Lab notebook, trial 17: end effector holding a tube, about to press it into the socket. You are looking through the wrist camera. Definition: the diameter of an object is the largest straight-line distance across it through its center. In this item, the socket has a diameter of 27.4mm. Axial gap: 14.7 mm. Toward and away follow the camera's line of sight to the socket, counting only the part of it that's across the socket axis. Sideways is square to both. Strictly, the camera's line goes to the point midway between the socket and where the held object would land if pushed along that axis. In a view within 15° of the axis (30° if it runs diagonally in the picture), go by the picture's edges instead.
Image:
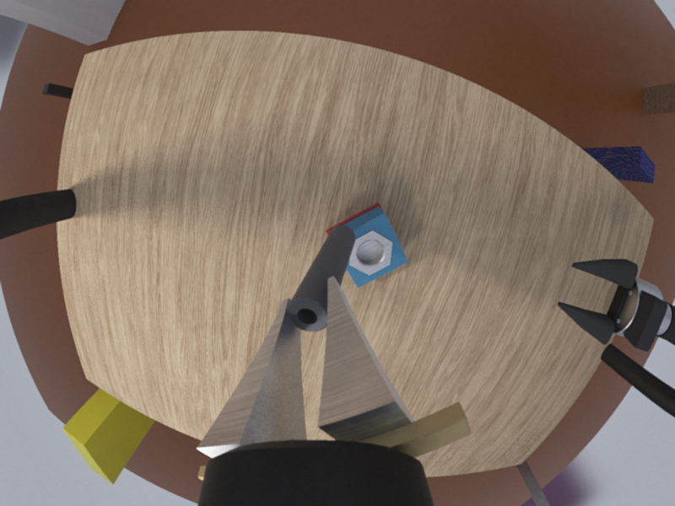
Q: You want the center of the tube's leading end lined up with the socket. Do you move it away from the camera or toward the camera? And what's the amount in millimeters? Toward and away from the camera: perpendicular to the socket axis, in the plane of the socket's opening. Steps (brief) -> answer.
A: Leading end at (342, 237), socket at (370, 253)
Gap along the axis ≈ 14.7 mm
Pushed straight in, it lands at (341, 232)
Its miss has a component of 30.2 px toward the camera
Scale that way ≈ 0.94 px/mm
Offset = 30.2 / 0.94 = 32.1 mm
Answer: Away, 32.1 mm

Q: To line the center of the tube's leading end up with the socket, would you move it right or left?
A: Right

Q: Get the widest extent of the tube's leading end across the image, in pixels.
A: 27 px

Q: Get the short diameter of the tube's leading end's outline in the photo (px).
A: 24 px

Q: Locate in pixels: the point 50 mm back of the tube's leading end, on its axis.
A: (330, 263)

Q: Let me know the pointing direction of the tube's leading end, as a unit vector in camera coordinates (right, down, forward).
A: [0.18, -0.44, 0.88]

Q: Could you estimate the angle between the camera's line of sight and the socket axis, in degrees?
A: 26°
